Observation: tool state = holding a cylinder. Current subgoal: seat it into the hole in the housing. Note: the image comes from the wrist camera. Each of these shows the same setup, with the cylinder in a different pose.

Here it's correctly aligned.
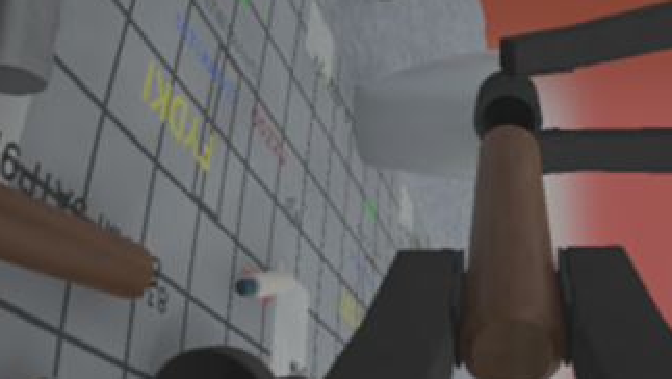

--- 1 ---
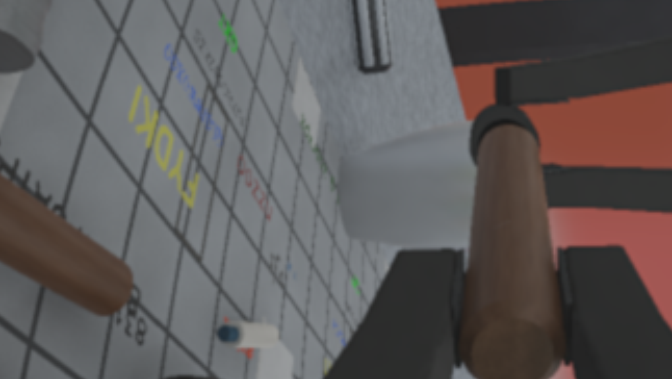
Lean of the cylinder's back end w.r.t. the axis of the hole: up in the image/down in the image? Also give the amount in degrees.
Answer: down, 8°

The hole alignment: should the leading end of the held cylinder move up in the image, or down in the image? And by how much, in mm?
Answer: down, 2 mm

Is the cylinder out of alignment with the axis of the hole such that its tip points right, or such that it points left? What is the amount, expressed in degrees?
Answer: right, 2°
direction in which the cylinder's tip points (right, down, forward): [-0.01, -0.44, 0.90]

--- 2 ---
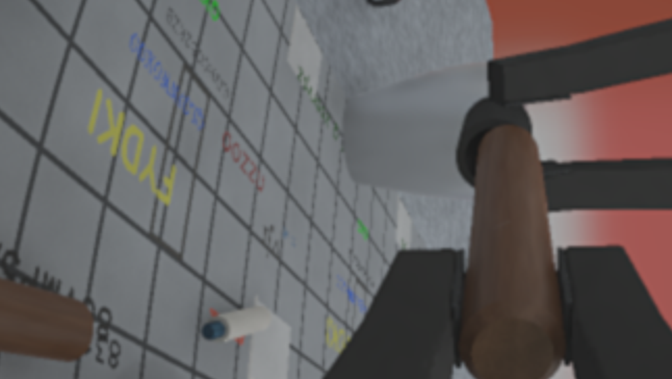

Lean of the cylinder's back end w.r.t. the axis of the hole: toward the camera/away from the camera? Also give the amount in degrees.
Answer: 0°

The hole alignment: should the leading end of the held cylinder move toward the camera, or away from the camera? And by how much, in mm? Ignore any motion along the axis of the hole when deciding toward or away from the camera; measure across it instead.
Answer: away, 2 mm

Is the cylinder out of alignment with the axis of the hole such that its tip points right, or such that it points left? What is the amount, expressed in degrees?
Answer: left, 1°
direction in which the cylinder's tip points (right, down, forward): [-0.01, -0.44, 0.90]

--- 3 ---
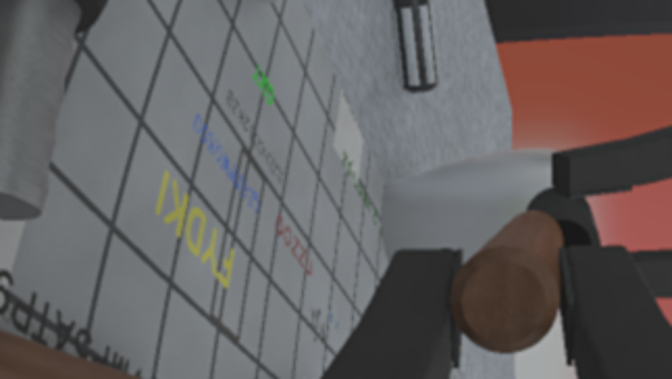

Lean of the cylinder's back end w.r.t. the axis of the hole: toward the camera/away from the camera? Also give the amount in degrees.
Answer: toward, 12°

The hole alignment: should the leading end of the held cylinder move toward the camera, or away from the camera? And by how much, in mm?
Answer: away, 3 mm

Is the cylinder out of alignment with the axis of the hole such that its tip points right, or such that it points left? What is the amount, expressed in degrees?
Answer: right, 2°
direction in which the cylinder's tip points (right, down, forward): [0.07, -0.15, 0.99]

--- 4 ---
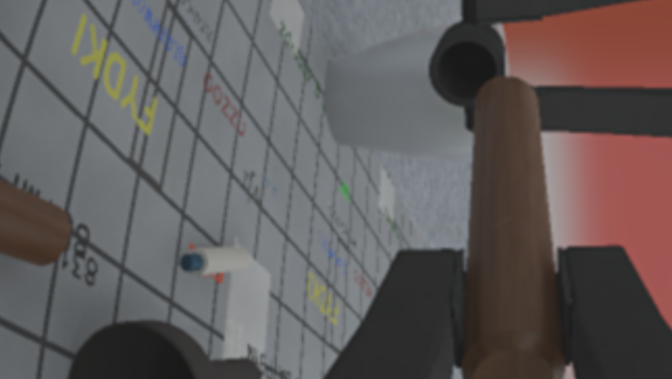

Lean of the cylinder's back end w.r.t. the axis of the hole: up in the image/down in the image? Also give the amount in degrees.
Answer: down, 10°

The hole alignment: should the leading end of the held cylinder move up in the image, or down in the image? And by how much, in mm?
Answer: up, 5 mm

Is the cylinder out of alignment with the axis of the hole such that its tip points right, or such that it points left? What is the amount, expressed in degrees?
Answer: 0°
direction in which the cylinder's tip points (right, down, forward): [-0.01, -0.59, 0.81]

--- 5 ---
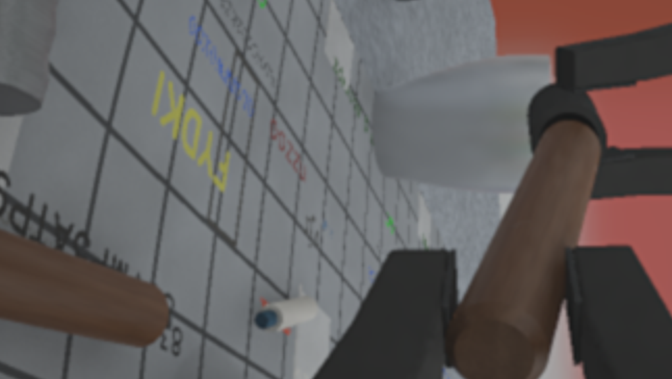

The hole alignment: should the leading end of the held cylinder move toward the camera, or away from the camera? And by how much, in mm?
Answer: 0 mm

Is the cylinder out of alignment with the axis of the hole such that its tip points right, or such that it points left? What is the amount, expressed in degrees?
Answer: right, 10°
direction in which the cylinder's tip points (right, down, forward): [0.18, -0.45, 0.88]

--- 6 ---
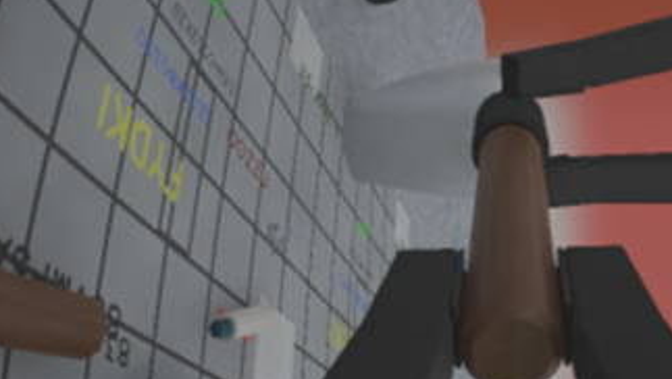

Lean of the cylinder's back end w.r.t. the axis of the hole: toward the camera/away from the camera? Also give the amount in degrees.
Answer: 0°

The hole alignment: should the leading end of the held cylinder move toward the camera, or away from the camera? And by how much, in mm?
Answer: 0 mm

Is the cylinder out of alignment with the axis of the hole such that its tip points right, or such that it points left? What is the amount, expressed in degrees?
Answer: 0°
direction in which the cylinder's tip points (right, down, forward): [0.00, -0.44, 0.90]

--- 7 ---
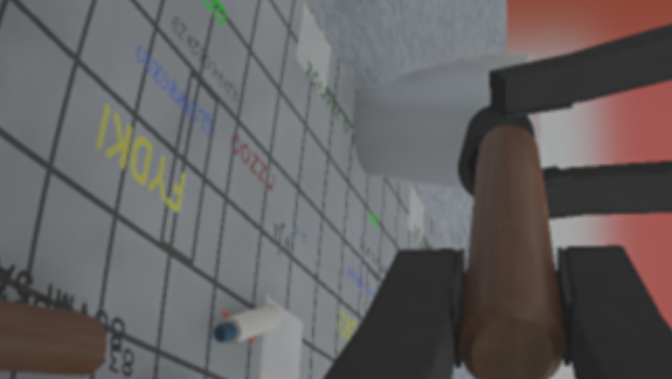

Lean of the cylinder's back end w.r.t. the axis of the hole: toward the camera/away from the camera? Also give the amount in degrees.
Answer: toward, 2°

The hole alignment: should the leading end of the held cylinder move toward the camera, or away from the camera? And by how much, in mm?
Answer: away, 5 mm

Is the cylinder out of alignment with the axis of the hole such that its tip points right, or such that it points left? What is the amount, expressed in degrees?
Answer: left, 2°
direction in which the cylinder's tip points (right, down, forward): [-0.01, -0.44, 0.90]
